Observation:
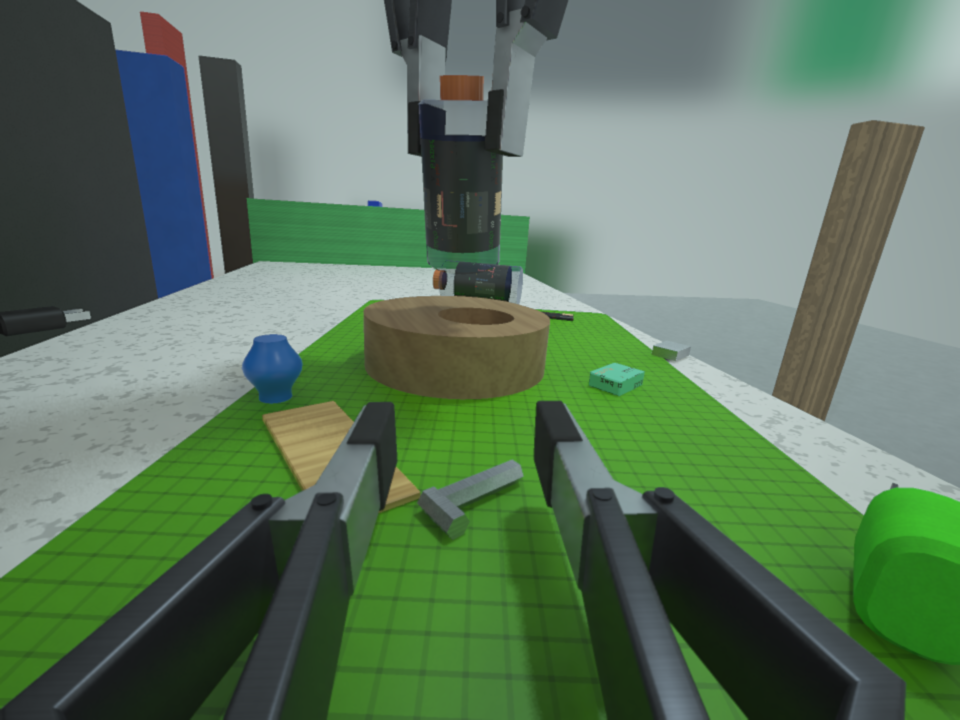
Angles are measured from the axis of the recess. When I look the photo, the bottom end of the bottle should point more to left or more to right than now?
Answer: left

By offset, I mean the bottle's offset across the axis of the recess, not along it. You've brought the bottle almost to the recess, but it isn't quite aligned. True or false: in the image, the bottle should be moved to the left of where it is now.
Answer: False

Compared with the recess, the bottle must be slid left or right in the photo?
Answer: Right

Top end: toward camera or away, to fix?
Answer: away
